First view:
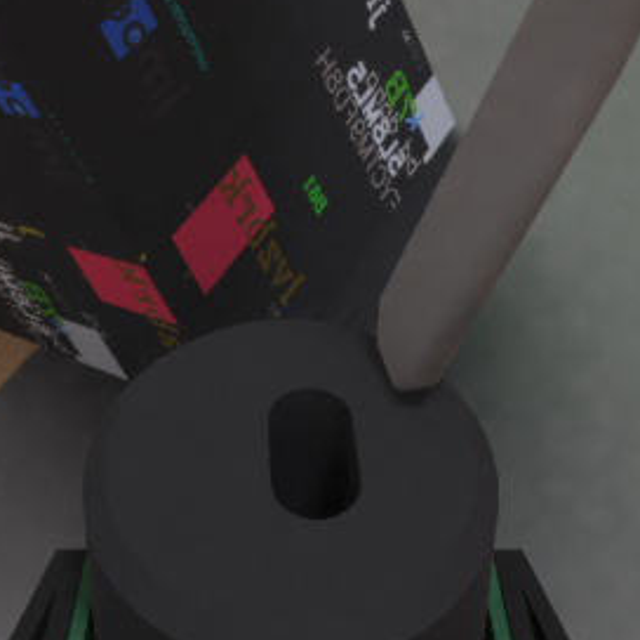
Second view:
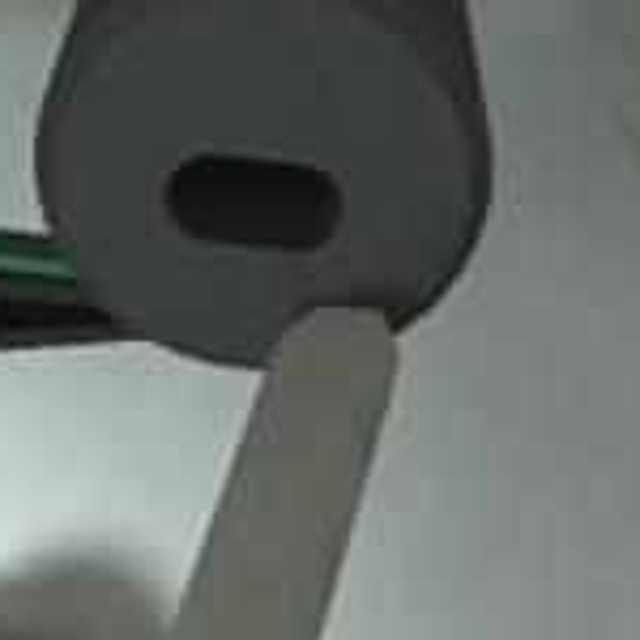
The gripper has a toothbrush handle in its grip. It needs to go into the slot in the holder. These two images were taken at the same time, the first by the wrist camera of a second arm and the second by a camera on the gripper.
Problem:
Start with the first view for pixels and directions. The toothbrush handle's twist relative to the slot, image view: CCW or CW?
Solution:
CCW
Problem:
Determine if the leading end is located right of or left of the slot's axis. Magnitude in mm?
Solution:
Right, 7 mm
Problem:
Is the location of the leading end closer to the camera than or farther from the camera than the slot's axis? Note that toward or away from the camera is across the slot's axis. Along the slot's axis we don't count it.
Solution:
Farther
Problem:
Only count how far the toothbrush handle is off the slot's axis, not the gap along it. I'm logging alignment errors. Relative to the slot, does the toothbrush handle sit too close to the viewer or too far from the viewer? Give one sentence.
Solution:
It sits too far from the viewer.
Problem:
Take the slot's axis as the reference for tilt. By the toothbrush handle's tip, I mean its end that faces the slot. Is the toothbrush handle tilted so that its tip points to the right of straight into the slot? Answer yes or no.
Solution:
no
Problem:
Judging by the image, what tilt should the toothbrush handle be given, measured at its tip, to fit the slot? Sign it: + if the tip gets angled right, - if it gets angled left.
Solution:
17°
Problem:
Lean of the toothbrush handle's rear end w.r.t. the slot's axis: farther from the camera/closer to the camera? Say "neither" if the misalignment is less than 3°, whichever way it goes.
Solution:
Closer
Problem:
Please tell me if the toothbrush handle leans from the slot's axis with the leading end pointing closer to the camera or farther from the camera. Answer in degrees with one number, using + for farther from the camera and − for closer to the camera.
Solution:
9
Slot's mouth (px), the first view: (313, 449)
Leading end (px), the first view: (395, 362)
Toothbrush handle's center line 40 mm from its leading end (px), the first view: (569, 45)
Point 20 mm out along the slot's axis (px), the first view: (316, 265)
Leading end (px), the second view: (349, 318)
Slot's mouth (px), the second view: (253, 203)
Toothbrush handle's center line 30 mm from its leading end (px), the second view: (251, 613)
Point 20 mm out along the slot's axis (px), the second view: (243, 329)
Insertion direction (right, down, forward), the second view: [0.13, -0.34, 0.93]
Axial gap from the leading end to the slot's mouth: 1 mm
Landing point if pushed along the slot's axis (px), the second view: (348, 310)
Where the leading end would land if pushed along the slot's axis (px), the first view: (394, 373)
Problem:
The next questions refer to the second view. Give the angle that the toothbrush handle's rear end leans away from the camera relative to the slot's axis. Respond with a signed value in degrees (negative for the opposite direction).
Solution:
14
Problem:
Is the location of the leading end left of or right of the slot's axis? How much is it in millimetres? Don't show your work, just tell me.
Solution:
Right, 8 mm
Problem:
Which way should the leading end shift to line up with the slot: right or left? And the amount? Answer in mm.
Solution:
Left, 8 mm
